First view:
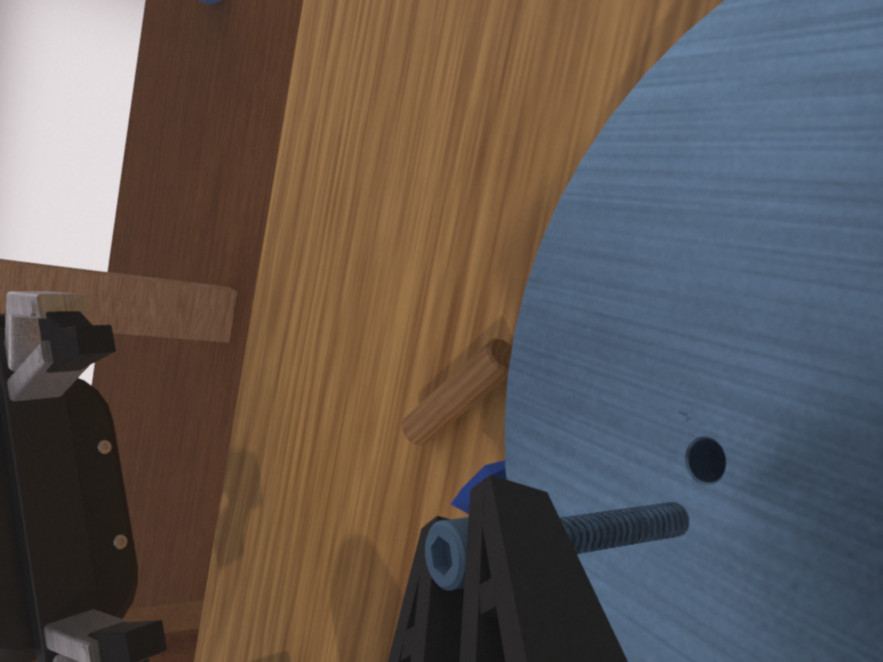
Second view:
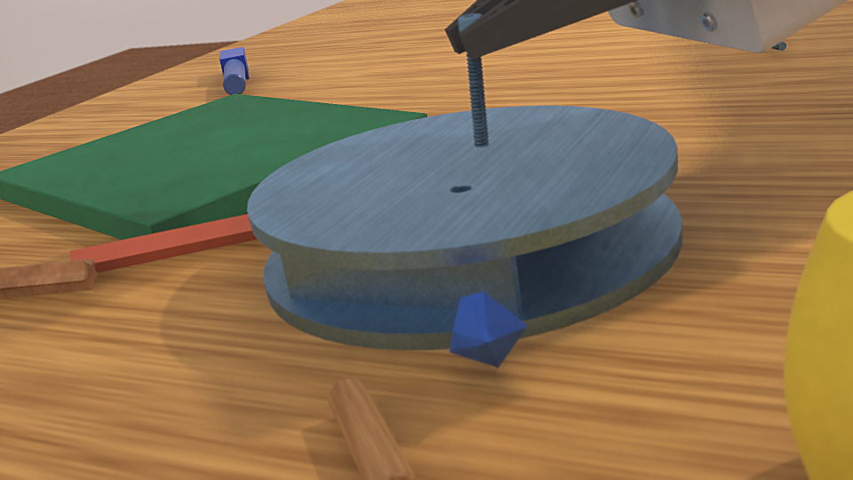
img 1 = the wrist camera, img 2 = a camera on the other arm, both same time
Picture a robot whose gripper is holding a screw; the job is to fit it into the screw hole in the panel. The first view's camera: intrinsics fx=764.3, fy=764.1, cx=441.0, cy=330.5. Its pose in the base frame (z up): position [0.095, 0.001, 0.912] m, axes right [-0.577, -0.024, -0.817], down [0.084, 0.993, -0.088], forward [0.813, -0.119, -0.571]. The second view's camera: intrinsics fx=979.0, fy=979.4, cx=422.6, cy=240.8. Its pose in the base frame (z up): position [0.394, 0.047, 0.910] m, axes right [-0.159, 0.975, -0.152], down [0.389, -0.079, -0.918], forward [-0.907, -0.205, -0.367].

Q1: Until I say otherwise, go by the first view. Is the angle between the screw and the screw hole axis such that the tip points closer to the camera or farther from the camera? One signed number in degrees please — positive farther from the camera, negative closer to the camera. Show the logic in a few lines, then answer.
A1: If it were straight, the screw would be seen about 38° from end-on
It's seen about 39° from end-on
Its tail end leans 39 - 38 = 1° farther from the camera, so its tip points closer to the camera
Answer: -1

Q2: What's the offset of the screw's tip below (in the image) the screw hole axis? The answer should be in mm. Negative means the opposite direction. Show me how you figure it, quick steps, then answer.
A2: Tip at [676, 518], screw hole at [705, 460]
Gap along the axis ≈ 10.0 mm
Pushed straight in, it lands at [728, 514]
Its miss has a component of 55.1 px down in the image
Scale that way ≈ 8.18 px/mm
Offset = 55.1 / 8.18 = 6.7 mm
Answer: 6.7

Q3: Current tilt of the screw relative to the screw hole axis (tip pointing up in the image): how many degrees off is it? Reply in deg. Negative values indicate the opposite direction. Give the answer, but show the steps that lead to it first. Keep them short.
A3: Tip at [676, 518]
30 mm back along its center line: [469, 551]
If it were straight, that would be at [470, 535]
The difference has a component of 15.7 px down in the image
At about 11.1 px/mm, that's 15.7 / 11.1 = 1.4 mm
Its tail end leans asin(1.4 / 30) = 3° that way, so its tip points up in the image
Answer: 3

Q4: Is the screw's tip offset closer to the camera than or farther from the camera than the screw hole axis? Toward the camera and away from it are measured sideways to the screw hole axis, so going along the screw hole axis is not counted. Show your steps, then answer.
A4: The first view: tip at [676, 518], screw hole at [705, 460]
The second view: tip at [481, 145], screw hole at [461, 188]
Let g be the gap along the axis, d the offset away from the first view's camera, and s the offset downward in the first view
s ≈ 6.7 mm
In the first view it looks 3.6 mm out along the axis: 0.59 g + 0.81 d - 0.04 s = 3.6
In the second view it looks 10.2 mm out along the axis: 0.95 g - 0.32 d - 0.02 s = 10.2
Solving: g = 10.0 mm, d = -2.5 mm
Answer: closer

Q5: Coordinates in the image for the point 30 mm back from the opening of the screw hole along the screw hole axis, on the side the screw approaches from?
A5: [528, 463]

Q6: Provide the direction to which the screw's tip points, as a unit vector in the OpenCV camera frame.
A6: [0.82, 0.04, 0.57]

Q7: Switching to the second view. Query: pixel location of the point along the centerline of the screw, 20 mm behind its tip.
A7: [475, 69]

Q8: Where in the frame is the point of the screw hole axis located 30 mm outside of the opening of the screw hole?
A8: [444, 75]

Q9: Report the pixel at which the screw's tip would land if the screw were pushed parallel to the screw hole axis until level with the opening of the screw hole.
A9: [486, 182]
